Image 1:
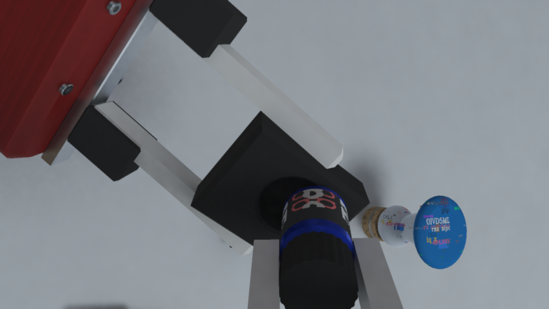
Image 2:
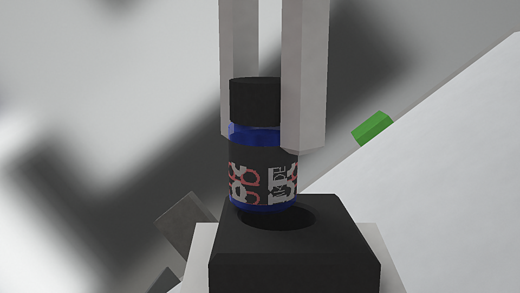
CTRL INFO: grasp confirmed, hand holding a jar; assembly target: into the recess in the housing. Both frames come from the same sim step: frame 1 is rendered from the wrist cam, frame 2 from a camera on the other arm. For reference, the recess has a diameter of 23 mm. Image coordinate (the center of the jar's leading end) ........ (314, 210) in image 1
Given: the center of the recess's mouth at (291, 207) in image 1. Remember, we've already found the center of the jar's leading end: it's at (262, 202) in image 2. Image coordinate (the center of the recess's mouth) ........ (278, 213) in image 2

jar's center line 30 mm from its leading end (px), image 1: (316, 267)
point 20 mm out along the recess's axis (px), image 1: (292, 244)
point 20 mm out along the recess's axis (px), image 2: (279, 150)
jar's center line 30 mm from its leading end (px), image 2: (263, 111)
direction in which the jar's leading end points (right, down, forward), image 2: [0.00, 0.96, 0.27]
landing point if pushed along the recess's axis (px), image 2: (262, 206)
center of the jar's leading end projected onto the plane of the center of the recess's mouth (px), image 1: (314, 208)
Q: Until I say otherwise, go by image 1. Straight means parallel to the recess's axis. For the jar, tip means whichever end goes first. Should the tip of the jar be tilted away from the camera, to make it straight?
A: No
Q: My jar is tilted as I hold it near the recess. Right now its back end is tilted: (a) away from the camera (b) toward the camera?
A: b
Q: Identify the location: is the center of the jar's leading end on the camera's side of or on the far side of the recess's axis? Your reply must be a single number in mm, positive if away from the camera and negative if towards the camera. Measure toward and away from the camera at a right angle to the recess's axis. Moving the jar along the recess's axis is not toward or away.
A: 1.4
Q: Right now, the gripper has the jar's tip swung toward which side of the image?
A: Right
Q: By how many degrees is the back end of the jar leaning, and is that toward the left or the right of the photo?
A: 3°, toward the left.
